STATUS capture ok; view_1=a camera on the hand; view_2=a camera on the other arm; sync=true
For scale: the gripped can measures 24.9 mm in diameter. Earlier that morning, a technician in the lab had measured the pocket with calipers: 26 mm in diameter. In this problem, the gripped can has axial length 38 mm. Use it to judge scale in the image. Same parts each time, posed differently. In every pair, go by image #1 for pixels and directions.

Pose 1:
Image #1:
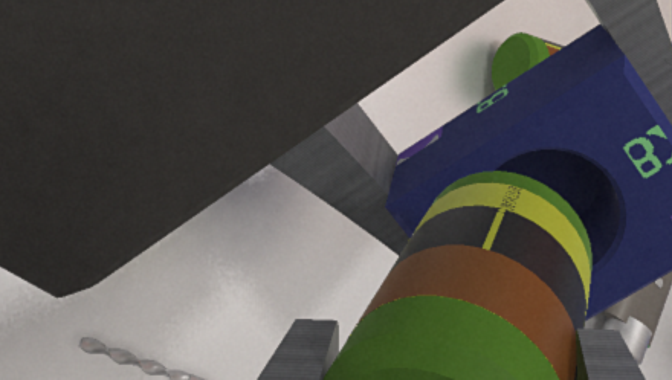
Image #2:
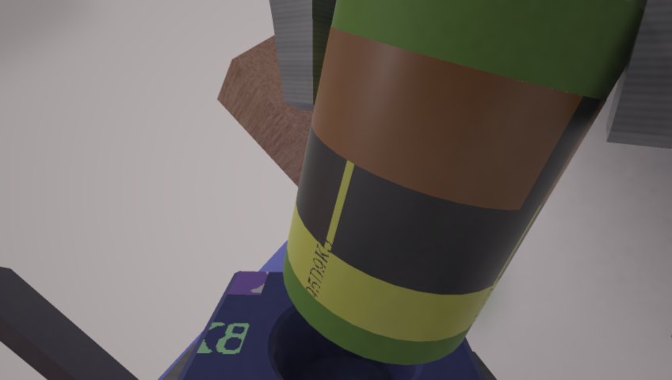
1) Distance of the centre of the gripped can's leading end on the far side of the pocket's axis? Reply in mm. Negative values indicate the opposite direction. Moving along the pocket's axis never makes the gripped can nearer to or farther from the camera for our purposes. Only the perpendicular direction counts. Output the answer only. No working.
-7.7
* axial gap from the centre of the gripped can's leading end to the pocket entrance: 17.5 mm

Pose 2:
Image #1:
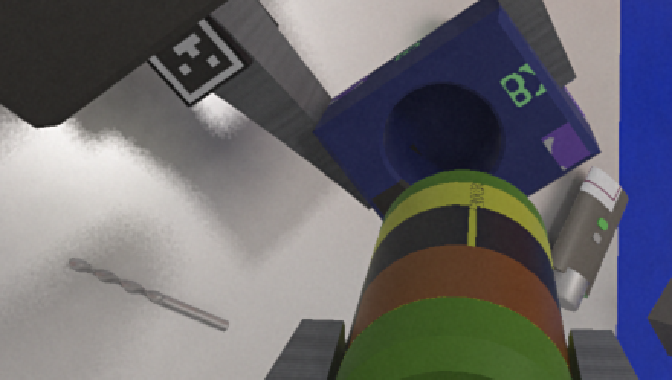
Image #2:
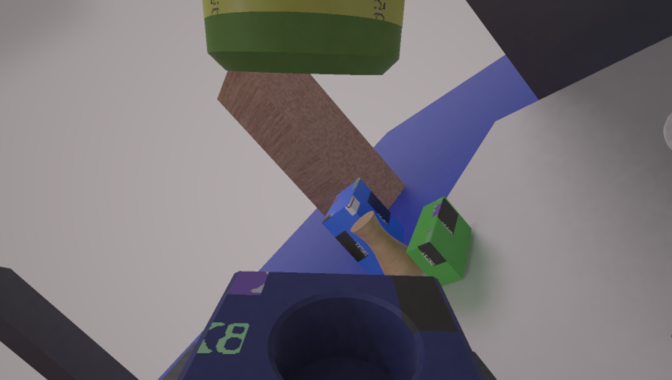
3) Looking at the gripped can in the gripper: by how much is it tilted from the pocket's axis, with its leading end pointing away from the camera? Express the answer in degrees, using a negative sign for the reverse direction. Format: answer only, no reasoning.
0.4
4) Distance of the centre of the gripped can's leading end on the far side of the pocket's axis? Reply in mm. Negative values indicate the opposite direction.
-4.6
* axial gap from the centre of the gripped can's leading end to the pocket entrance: 45.2 mm

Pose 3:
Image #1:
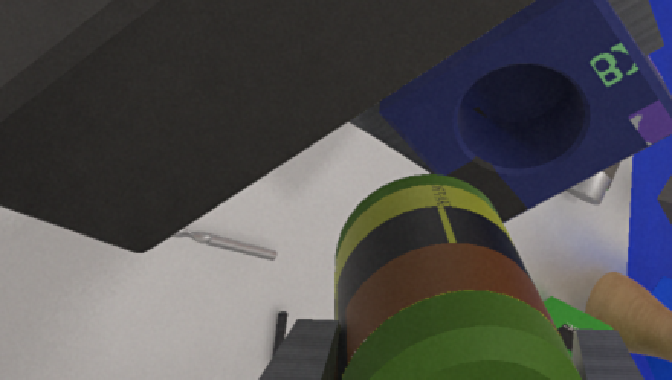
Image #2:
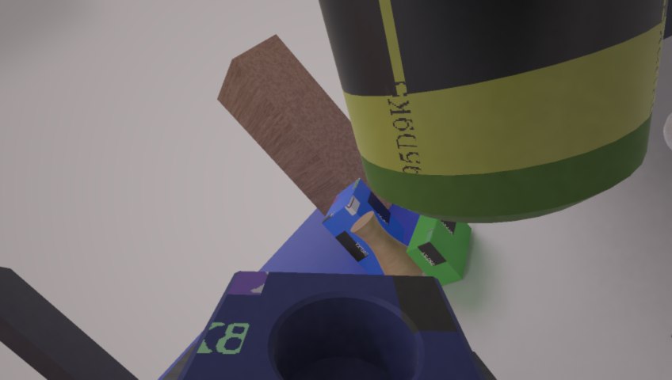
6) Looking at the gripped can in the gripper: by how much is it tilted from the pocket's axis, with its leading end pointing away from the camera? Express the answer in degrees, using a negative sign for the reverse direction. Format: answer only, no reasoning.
15.4
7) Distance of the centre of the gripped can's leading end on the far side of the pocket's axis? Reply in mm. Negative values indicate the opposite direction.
-5.2
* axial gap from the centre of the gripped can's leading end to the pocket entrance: 36.1 mm
